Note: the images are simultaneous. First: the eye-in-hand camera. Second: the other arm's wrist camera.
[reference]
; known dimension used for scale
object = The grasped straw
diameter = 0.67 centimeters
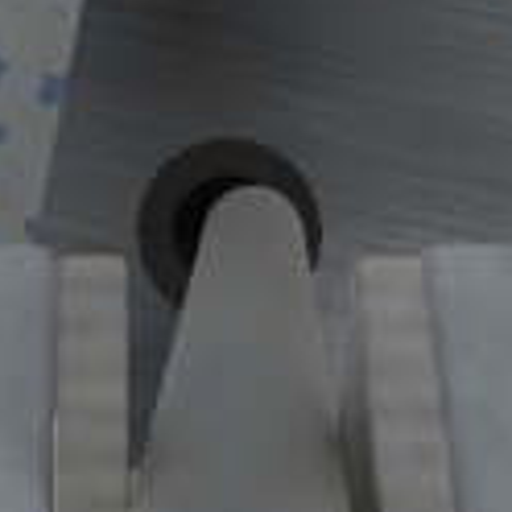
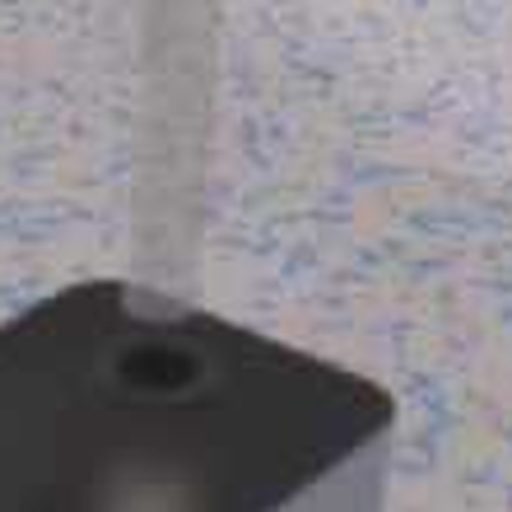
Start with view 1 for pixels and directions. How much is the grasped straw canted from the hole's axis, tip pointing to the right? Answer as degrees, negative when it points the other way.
2
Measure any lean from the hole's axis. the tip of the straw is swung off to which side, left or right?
right
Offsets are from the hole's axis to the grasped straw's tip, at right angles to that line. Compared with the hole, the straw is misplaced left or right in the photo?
Right
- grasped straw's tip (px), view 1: (253, 235)
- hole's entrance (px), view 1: (229, 232)
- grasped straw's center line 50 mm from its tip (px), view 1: (249, 324)
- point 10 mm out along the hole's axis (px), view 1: (232, 245)
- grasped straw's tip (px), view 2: (160, 304)
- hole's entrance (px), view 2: (158, 366)
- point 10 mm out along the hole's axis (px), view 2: (164, 274)
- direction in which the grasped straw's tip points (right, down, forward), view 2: [-0.04, 0.86, 0.51]
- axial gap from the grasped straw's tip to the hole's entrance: 7.7 mm
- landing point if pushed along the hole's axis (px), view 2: (155, 375)
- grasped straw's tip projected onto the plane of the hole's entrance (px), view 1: (251, 226)
